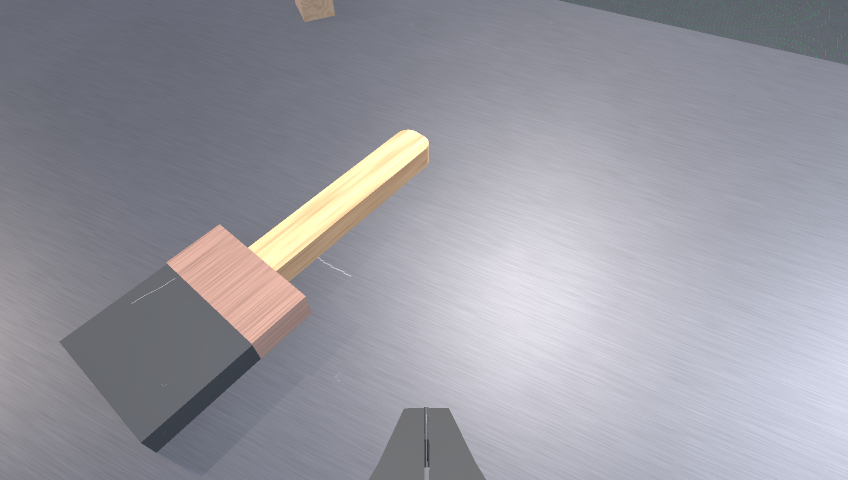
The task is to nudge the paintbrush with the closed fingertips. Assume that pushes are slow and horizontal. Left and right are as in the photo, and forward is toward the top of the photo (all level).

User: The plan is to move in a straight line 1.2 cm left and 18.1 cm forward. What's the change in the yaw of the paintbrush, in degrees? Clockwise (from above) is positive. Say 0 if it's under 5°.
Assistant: -13
